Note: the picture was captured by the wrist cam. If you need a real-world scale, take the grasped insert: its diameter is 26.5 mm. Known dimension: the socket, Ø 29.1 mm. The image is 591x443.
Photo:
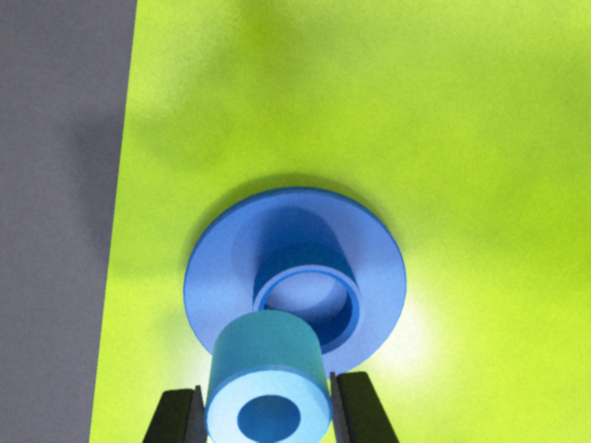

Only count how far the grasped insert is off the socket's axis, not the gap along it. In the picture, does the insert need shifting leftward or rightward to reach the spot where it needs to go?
It needs shifting rightward.
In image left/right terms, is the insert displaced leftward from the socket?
Yes
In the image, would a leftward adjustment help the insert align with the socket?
No
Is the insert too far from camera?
No
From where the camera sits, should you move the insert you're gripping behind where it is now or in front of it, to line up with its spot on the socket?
Behind
